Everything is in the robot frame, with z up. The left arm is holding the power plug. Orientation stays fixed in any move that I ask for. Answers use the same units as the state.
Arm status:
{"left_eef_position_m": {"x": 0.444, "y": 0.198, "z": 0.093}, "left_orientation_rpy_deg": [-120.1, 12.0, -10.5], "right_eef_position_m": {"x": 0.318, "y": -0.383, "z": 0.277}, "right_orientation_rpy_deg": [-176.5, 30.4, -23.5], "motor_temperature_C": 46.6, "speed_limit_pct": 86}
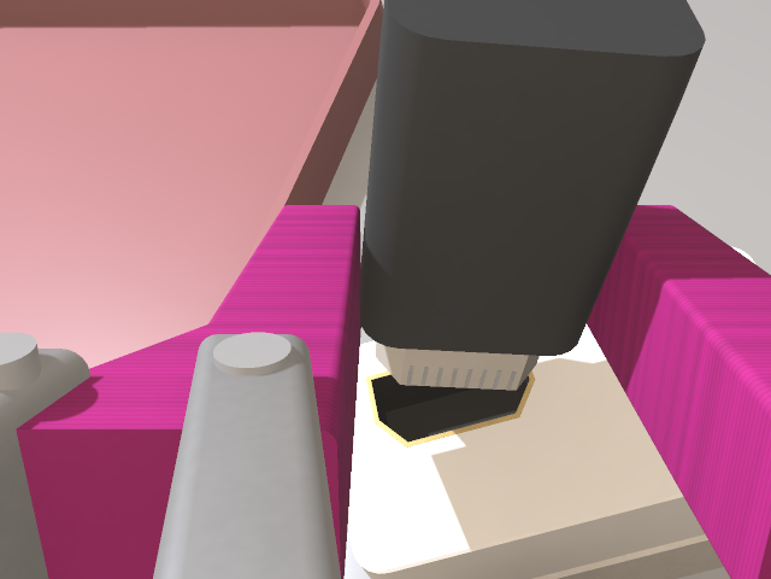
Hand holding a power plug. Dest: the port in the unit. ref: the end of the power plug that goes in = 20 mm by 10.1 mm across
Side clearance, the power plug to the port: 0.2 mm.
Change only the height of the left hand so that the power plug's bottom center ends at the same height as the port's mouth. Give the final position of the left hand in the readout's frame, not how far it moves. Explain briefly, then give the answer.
Now at {"x": 0.444, "y": 0.198, "z": 0.093}
Move by {"x": 0.000, "y": 0.000, "z": -0.008}
x: 0.444 + 0.000 = 0.444
y: 0.198 + 0.000 = 0.198
z: 0.093 - 0.008 = 0.085
So: {"x": 0.444, "y": 0.198, "z": 0.085}
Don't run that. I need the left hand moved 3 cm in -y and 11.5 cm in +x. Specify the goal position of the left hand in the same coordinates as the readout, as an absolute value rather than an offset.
{"x": 0.559, "y": 0.168, "z": 0.093}
